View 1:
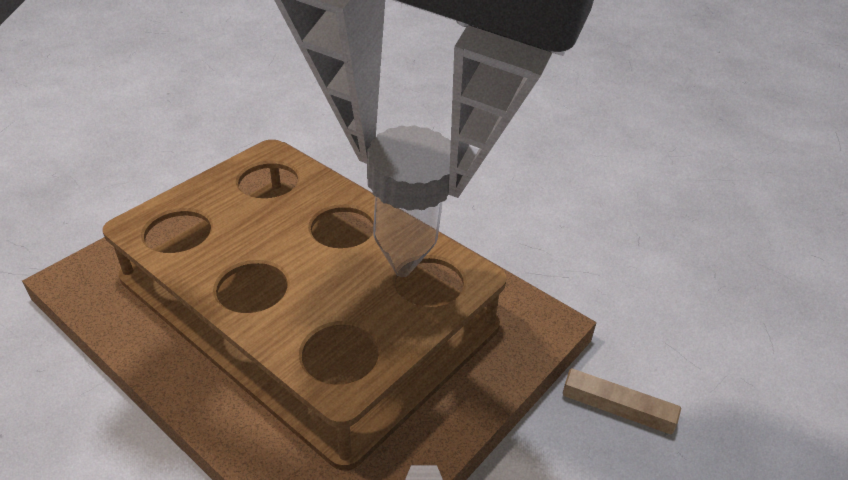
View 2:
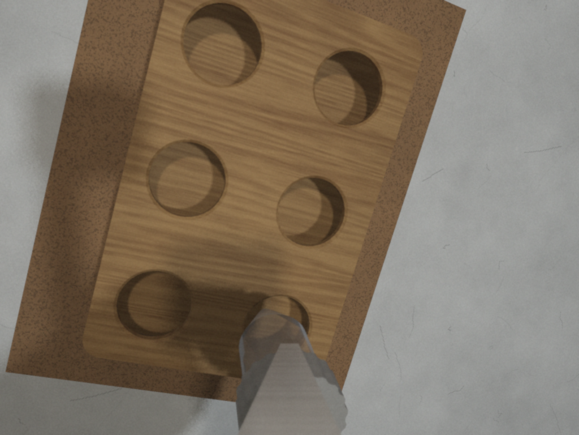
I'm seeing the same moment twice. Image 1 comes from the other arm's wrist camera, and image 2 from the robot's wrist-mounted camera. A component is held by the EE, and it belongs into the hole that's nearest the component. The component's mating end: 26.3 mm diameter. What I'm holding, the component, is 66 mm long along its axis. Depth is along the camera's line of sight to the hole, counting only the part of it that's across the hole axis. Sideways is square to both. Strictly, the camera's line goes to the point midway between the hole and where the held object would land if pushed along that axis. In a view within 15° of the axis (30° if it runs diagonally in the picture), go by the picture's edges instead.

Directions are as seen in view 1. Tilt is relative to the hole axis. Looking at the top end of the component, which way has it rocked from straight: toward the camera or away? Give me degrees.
Toward the camera, 5°
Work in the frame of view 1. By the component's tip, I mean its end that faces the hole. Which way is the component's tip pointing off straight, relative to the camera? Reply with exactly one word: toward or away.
away
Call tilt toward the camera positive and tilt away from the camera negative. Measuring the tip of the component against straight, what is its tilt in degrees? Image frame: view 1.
-5°
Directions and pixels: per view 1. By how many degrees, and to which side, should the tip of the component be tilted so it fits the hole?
3° to the right
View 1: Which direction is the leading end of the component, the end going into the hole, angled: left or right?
left
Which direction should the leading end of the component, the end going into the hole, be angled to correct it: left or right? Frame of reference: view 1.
right
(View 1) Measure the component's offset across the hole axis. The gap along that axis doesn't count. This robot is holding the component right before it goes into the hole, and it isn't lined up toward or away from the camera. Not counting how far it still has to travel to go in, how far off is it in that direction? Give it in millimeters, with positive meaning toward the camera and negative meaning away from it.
+2.2 mm
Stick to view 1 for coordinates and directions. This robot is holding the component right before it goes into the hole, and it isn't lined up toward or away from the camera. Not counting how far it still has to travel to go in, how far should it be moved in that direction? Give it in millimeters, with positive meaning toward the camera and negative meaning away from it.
-2.2 mm
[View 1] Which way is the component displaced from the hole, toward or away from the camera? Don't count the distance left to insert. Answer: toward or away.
toward
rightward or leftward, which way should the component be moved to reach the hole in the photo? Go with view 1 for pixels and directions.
rightward
